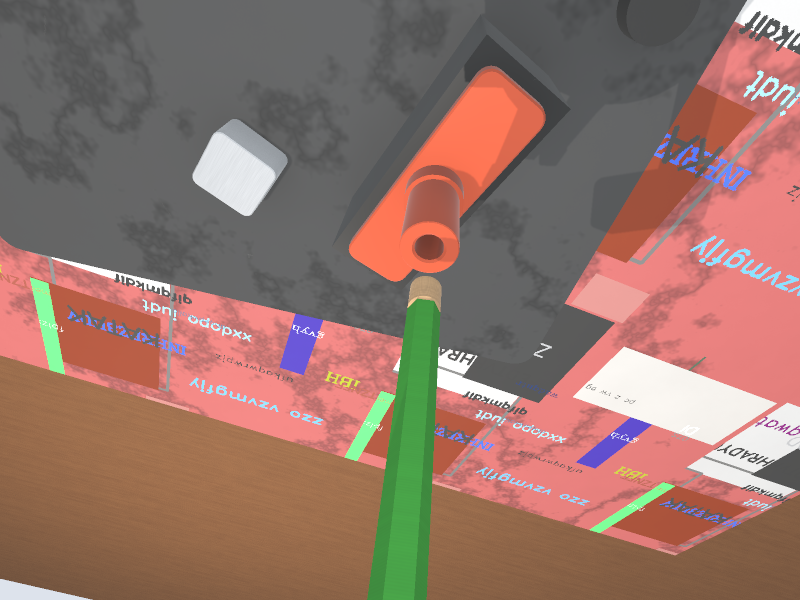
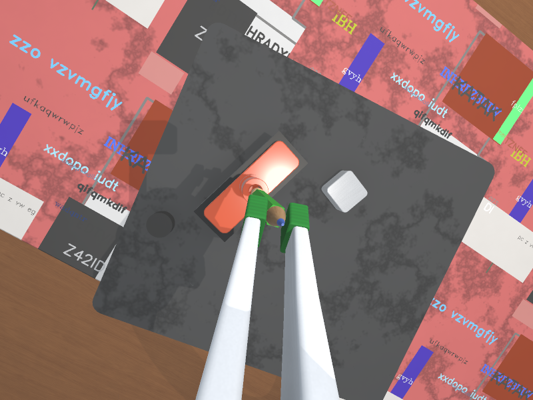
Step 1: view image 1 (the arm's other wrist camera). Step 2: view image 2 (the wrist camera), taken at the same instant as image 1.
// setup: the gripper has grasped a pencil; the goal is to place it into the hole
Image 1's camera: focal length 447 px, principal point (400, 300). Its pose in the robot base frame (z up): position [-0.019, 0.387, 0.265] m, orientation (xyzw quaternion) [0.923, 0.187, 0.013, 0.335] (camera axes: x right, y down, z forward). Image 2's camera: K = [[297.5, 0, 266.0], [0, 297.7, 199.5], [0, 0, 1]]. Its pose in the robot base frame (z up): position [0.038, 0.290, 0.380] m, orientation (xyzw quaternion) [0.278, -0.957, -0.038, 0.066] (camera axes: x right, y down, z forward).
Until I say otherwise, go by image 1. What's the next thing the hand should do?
It's lined up and straight, so slide it straight in.
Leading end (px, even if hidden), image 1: (426, 286)
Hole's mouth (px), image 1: (429, 248)
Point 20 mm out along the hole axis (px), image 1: (426, 279)
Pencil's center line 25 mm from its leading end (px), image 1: (421, 337)
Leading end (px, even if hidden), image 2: (257, 194)
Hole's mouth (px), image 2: (255, 191)
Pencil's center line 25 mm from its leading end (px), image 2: (260, 197)
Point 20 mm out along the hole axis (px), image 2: (257, 193)
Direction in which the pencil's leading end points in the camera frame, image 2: [-0.11, -0.11, 0.99]
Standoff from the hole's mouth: 24.7 mm
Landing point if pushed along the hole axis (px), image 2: (255, 191)
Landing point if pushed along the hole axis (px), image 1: (429, 248)
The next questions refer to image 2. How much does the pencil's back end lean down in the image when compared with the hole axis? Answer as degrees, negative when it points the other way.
0
